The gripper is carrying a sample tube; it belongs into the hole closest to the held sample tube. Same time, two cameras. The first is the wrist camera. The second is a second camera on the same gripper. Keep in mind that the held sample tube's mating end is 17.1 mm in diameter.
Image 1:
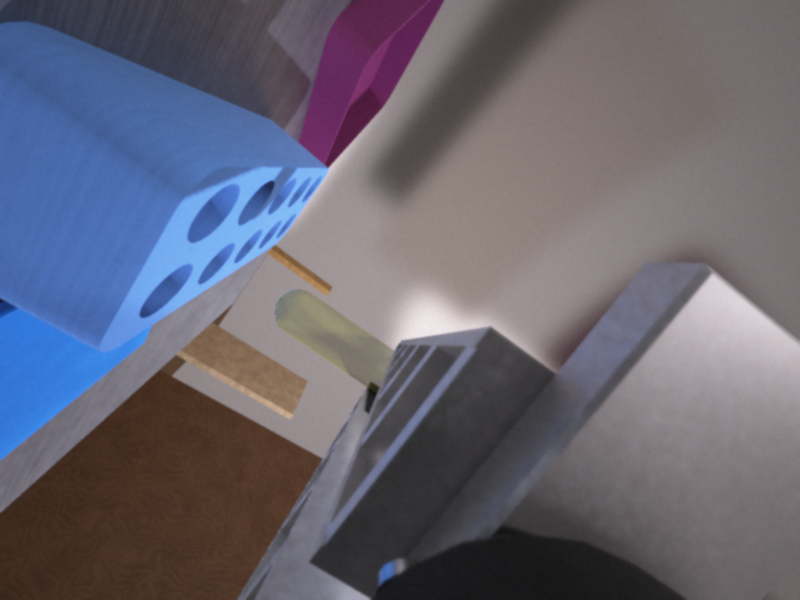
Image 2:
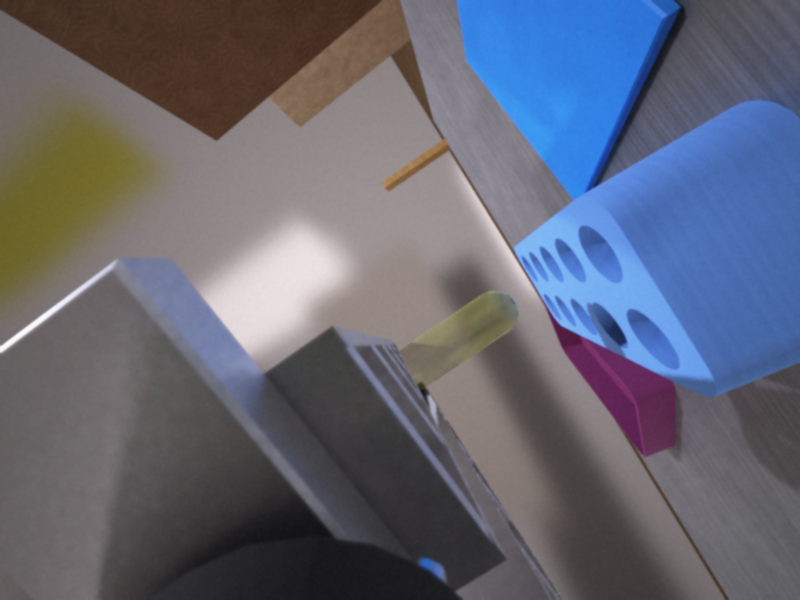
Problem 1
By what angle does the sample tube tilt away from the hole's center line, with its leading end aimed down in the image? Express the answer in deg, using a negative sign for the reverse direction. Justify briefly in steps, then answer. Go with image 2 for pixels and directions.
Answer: Leading end at [512, 300]
30 mm back along its center line: [447, 344]
If it were straight, that would be at [444, 337]
The difference has a component of 7.8 px down in the image
At about 2.57 px/mm, that's 7.8 / 2.57 = 3.0 mm
Its tail end leans asin(3.0 / 30) = 6° that way, so its leading end points up in the image
Answer: -6
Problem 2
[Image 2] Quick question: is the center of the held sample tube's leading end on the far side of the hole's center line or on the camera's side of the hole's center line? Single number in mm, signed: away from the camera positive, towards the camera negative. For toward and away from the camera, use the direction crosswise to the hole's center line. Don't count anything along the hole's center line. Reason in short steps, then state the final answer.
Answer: Image 2: leading end at [512, 300], hole at [569, 260]
Image 1: leading end at [279, 299], hole at [217, 263]
Let g be the gap along the axis, d the offset away from image 2's camera, and s the offset downward in image 2
s ≈ 3.2 mm
In image 2 it looks 23.6 mm out along the axis: 0.97 g + 0.26 d = 23.6
In image 1 it looks -1.9 mm across the axis (down is positive): -0.59 d - 0.81 s = -1.9
Solving: g = 24.6 mm, d = -1.2 mm
Answer: -1.2
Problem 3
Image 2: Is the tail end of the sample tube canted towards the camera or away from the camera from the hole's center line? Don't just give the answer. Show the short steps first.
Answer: If it were straight, the sample tube would be seen about 86° from end-on
It's seen about 77° from end-on
Its tail end leans 86 - 77 = 9° towards the camera, so its leading end points away from the camera
Answer: towards
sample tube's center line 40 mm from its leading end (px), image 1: [367, 358]
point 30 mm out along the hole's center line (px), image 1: [288, 311]
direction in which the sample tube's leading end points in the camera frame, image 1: [-0.81, -0.58, -0.10]
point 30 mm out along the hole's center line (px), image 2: [496, 300]
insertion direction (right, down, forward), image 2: [0.84, -0.49, -0.22]
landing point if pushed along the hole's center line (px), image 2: [575, 267]
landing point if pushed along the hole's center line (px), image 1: [219, 258]
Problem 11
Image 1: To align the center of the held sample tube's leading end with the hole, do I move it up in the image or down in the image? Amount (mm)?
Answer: down, 1.9 mm
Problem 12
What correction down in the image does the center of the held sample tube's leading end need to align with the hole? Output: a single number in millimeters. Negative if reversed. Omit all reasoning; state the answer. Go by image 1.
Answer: 1.9
